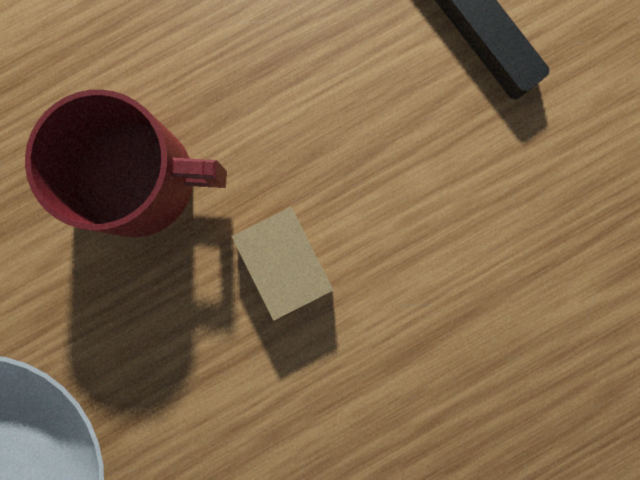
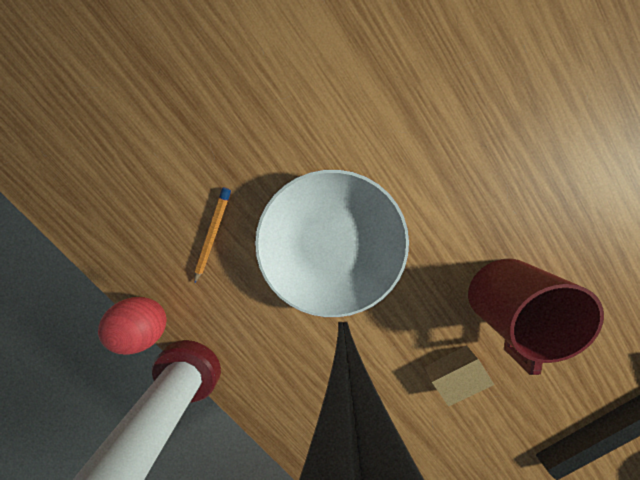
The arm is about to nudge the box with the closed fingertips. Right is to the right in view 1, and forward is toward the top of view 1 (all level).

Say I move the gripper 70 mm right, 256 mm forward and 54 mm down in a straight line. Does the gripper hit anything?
No.
